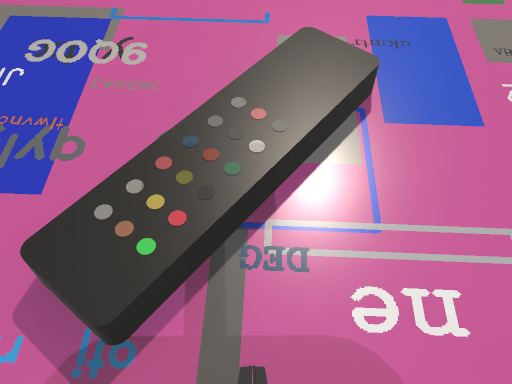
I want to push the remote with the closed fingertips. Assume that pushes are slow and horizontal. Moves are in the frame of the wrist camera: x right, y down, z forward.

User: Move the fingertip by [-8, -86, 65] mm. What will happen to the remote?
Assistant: It slides along with almost no turn.
